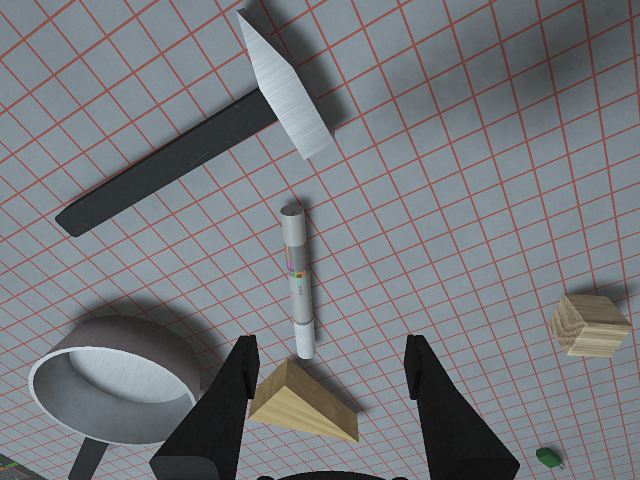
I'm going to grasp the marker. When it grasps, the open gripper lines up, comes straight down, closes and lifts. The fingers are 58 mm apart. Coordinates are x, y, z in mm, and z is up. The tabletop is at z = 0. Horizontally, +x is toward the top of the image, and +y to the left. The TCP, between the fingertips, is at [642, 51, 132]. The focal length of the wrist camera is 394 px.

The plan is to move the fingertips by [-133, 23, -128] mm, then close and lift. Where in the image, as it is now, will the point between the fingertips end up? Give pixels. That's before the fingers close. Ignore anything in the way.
[300, 336]

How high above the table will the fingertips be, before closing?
4 mm

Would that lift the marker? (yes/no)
yes

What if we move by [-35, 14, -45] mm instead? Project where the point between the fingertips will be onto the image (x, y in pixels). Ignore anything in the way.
[304, 327]

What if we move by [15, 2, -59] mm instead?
[327, 236]

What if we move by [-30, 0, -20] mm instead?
[330, 358]

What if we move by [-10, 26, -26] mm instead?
[275, 319]

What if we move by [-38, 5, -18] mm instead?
[319, 373]

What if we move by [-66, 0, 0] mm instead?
[329, 440]

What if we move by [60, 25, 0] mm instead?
[254, 216]

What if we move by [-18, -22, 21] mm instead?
[389, 425]
